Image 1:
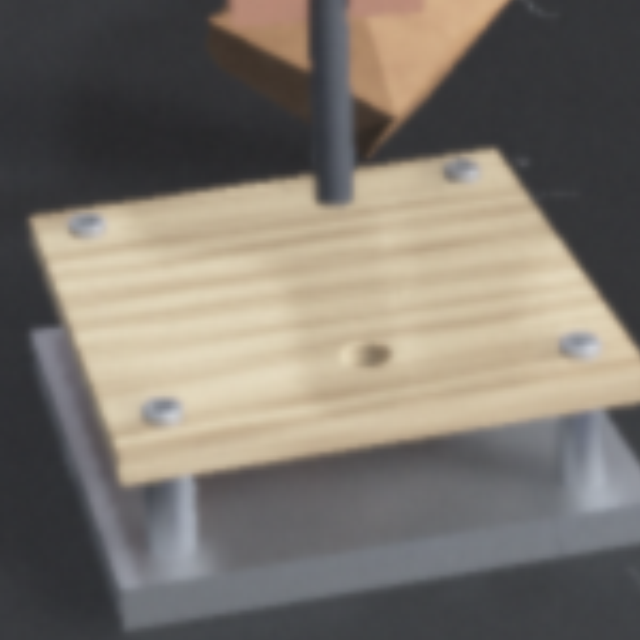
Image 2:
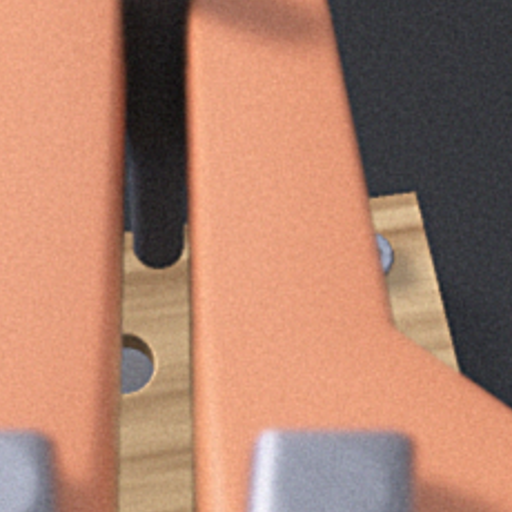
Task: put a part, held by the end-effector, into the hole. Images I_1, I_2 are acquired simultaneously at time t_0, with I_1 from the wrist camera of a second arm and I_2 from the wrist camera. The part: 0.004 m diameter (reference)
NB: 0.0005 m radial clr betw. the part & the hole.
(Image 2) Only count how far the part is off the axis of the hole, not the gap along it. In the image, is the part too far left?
No

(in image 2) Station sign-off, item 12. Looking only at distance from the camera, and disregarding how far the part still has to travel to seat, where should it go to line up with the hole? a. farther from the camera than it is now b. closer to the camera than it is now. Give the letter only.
b
